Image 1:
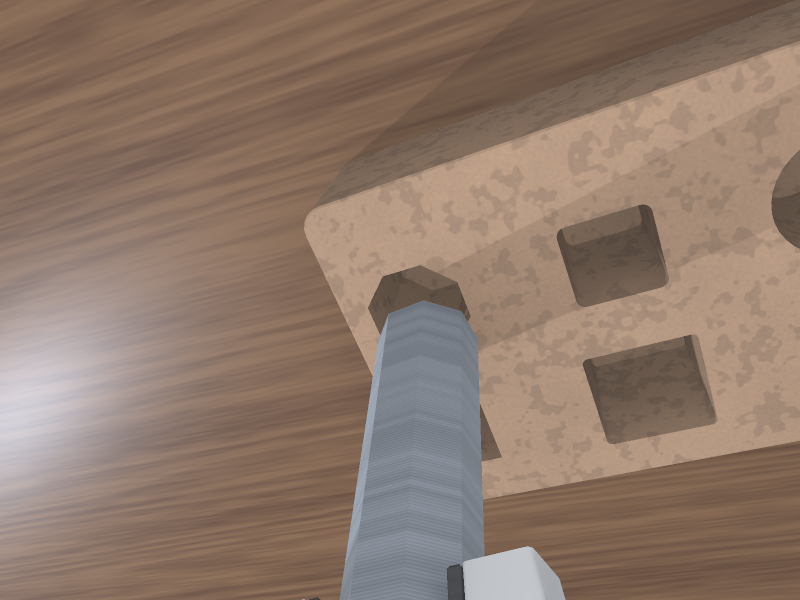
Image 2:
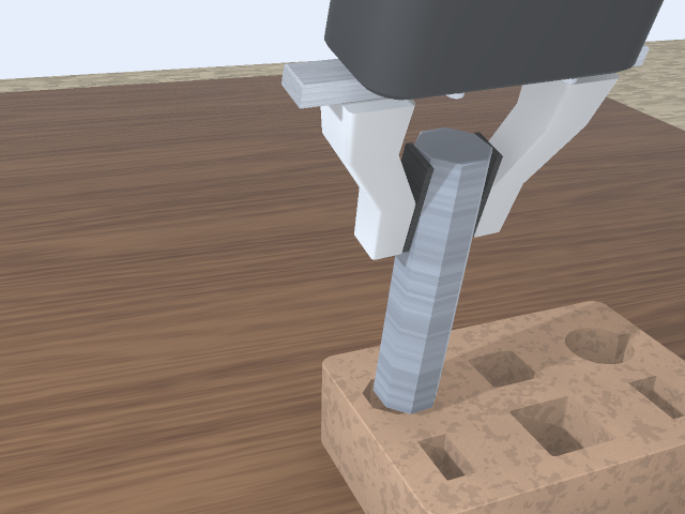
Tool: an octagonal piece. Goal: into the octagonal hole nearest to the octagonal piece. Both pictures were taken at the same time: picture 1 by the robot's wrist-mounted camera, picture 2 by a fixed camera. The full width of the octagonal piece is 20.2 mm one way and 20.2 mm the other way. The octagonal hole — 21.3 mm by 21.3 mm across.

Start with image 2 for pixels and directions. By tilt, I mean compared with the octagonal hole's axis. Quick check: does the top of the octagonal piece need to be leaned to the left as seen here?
Yes.

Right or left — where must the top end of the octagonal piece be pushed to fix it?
It must be pushed to the left.

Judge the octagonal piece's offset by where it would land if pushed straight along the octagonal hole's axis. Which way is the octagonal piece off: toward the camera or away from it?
Toward the camera, 4 mm.

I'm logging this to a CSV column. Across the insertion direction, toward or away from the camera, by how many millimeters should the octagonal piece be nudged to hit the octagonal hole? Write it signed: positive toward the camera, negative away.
-4

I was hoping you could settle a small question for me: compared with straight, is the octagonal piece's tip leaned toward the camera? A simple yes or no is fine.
No

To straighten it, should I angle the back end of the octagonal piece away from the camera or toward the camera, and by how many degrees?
Away from the camera, 8 degrees

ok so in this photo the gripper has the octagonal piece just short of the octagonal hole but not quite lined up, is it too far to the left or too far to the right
too far to the right

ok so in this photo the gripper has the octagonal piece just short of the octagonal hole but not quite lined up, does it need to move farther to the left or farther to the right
farther to the left
